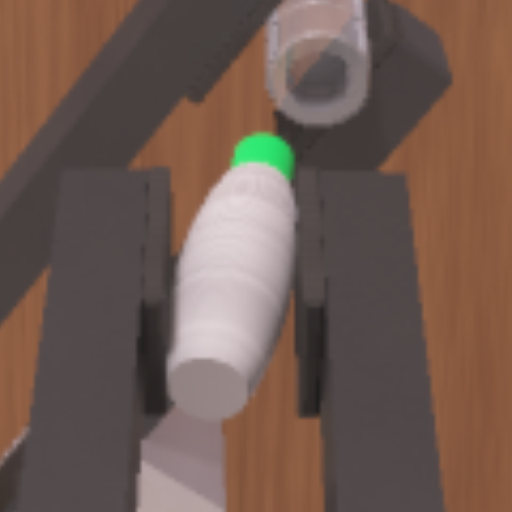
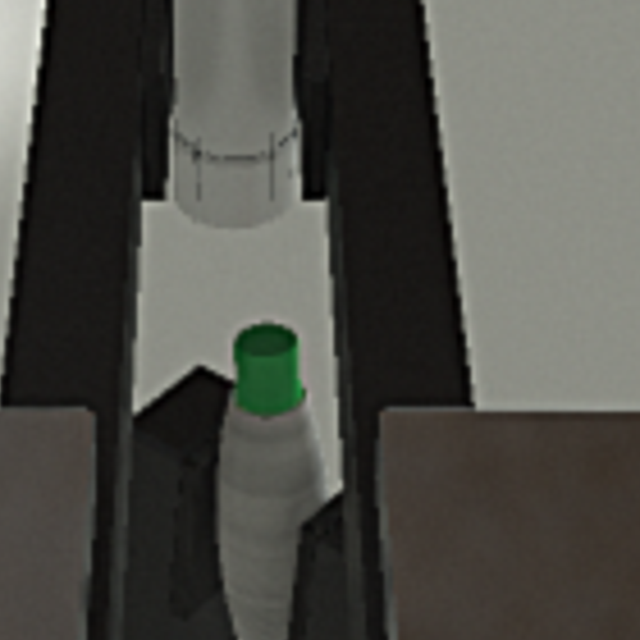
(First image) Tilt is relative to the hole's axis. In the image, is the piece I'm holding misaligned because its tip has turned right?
Yes
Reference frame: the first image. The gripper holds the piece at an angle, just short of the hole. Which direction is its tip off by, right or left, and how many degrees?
Right, 8 degrees
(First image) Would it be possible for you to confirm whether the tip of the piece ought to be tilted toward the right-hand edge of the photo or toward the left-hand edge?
It ought to be tilted toward the left-hand edge.
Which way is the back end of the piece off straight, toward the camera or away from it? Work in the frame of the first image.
Away from the camera, by 6°.
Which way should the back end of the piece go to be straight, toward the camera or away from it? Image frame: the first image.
Toward the camera, by 6°.
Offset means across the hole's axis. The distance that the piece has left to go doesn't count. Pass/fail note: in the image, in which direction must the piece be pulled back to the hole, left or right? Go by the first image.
Right
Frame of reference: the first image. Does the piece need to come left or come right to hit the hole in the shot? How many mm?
Right, 4.8 mm
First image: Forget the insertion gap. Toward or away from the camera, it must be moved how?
Toward the camera
